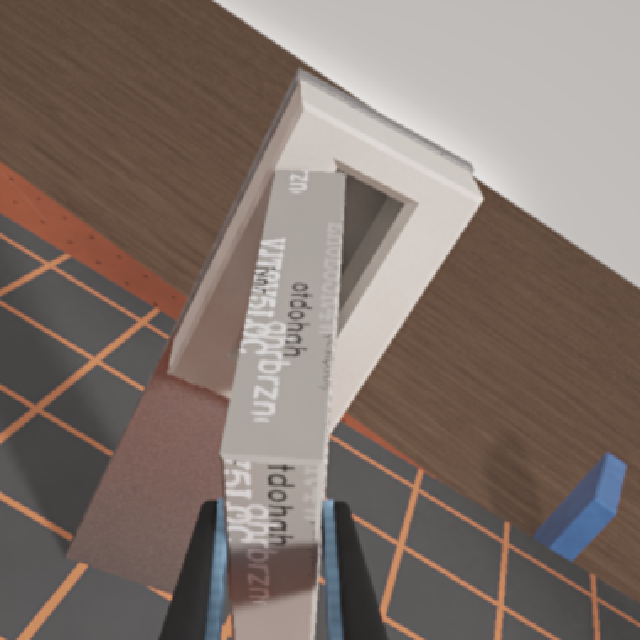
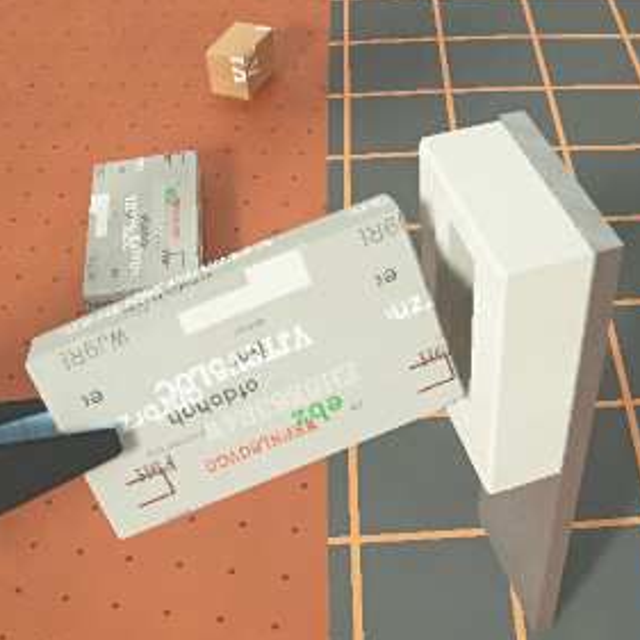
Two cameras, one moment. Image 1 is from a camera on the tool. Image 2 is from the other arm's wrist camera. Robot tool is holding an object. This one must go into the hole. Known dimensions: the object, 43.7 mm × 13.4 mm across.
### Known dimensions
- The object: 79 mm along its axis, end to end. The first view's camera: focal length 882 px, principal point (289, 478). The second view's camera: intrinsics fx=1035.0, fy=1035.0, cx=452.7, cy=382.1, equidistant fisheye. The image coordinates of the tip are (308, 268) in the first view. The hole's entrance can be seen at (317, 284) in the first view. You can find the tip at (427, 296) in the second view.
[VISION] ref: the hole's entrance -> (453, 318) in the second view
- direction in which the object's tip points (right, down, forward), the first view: [0.08, -0.72, 0.69]
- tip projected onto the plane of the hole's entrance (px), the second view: (445, 291)
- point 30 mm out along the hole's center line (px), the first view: (322, 352)
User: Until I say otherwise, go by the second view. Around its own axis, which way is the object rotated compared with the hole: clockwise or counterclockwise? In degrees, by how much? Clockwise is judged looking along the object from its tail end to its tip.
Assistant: counterclockwise, 26°
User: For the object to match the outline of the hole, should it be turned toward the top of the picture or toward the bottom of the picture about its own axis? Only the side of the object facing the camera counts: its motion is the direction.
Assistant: down
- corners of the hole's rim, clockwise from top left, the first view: (337, 171), (406, 207), (300, 381), (238, 354)
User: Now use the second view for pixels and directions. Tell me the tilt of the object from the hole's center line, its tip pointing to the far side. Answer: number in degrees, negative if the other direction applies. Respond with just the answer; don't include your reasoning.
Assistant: -8
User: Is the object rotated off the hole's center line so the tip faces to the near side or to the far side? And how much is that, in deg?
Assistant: near side, 8°
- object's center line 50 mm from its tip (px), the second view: (201, 388)
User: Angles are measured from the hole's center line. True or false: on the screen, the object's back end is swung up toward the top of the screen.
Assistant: False
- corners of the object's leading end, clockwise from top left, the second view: (389, 195), (401, 209), (465, 394), (451, 372)
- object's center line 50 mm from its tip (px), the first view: (288, 430)
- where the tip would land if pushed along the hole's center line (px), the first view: (307, 261)
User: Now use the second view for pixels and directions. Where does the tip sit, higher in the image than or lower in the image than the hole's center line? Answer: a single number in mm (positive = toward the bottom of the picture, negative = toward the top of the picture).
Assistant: -5.8
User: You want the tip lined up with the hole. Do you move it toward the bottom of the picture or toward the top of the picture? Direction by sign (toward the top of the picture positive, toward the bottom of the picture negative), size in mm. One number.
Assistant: -5.8
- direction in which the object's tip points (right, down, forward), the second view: [0.92, -0.38, 0.10]
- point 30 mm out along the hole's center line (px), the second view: (313, 357)
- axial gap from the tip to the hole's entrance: 3.9 mm
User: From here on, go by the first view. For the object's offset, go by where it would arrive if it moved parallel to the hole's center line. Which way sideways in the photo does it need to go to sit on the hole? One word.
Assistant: right
